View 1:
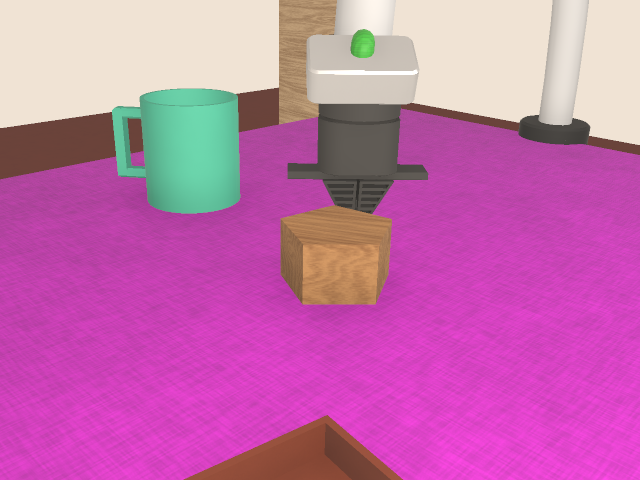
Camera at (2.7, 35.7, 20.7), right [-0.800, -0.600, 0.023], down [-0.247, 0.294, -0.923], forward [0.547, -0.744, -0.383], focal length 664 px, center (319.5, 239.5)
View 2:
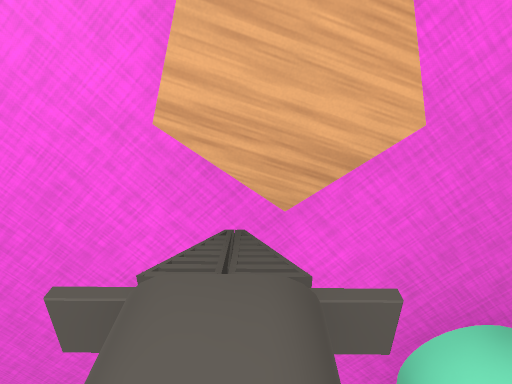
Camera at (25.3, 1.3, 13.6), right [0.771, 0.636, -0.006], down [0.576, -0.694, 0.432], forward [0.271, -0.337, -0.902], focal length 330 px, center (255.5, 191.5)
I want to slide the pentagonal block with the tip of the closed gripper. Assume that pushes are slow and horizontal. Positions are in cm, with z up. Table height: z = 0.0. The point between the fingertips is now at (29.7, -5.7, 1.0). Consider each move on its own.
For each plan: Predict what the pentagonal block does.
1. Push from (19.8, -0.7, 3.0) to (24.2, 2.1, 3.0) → It slides, and turns clockwise by about 20° (seen from above).
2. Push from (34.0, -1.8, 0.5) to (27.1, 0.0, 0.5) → It slides, and turns clockwise by about 35° (seen from above).
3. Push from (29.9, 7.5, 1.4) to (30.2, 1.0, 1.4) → It slides, and turns clockwise by about 35° (seen from above).
